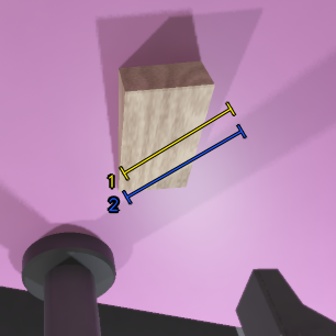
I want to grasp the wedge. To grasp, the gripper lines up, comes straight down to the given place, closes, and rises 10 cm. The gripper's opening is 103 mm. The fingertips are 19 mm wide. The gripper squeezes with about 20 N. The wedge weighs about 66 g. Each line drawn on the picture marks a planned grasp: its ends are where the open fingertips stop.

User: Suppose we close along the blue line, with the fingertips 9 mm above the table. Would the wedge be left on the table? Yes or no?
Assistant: Yes
